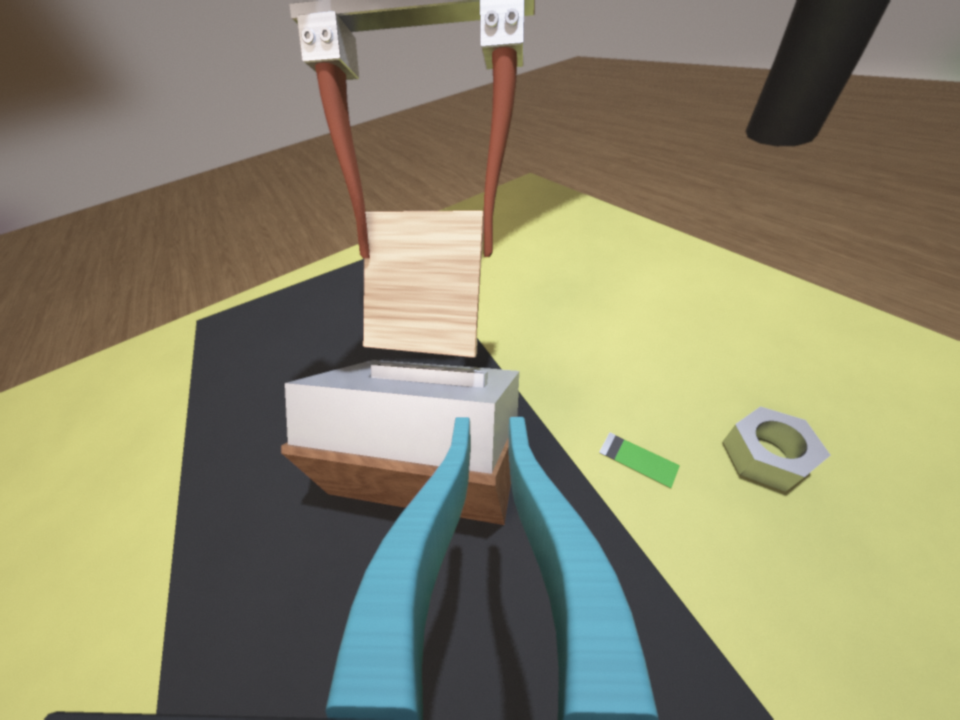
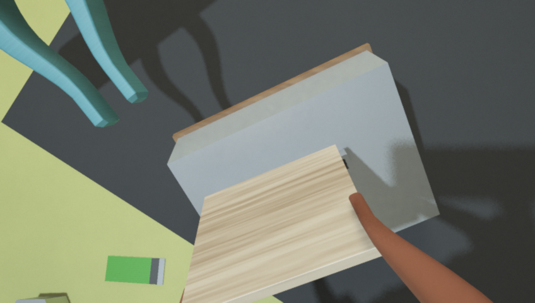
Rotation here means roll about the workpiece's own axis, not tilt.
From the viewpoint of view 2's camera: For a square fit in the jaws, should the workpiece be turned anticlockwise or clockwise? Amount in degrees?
anticlockwise, 8°
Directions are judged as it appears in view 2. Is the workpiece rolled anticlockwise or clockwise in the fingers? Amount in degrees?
clockwise, 8°
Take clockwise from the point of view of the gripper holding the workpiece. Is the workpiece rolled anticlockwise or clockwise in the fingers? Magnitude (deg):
clockwise, 8°
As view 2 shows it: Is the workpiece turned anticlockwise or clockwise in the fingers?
clockwise
